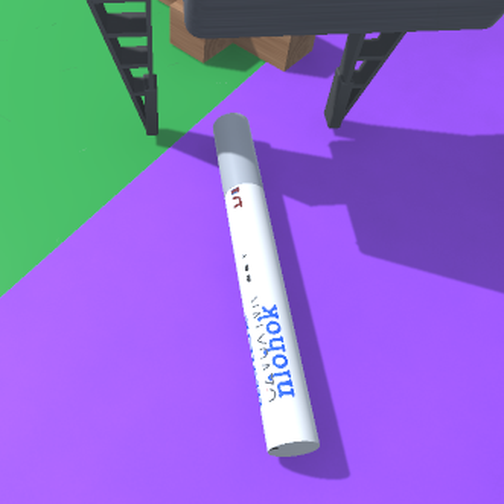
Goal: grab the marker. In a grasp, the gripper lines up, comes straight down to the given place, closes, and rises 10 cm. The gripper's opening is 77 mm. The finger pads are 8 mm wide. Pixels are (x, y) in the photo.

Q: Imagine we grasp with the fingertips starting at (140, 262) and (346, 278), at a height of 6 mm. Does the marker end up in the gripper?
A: Yes.
